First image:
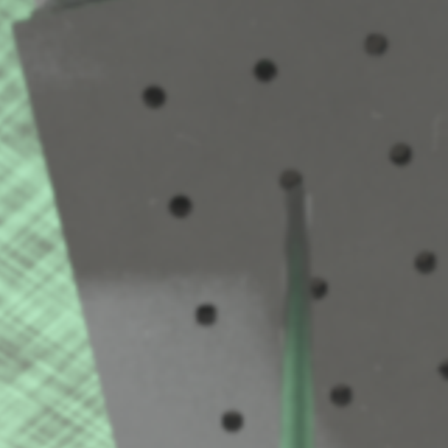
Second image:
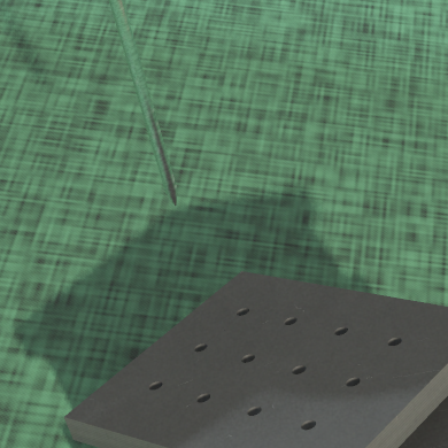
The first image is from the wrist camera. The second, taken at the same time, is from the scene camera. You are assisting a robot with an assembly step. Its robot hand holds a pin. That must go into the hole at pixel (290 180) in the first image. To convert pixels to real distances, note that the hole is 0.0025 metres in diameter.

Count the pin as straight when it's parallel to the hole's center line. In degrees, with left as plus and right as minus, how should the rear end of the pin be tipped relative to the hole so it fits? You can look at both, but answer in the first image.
-2°
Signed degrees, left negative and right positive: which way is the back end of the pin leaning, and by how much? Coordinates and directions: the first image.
-2°
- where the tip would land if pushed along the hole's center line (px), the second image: (227, 350)
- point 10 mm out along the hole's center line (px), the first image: (294, 201)
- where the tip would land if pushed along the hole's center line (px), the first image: (285, 126)
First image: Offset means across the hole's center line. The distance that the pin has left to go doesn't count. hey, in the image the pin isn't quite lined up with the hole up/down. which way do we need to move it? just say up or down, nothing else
down
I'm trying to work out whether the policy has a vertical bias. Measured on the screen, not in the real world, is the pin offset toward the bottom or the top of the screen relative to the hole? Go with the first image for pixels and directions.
Top
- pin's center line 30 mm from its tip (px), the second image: (130, 51)
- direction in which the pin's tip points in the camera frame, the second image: [0.16, 0.79, 0.59]
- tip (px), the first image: (297, 184)
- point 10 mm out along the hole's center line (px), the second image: (231, 309)
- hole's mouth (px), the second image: (248, 358)
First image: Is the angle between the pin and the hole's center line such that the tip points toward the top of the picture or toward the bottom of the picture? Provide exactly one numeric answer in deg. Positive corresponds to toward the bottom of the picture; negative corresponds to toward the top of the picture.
-12
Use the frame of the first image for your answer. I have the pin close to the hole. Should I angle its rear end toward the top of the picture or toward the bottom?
Top
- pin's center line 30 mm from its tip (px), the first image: (297, 371)
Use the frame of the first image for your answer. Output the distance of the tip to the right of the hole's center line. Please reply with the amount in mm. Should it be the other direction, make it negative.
-0.6
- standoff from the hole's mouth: 29.3 mm
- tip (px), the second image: (175, 205)
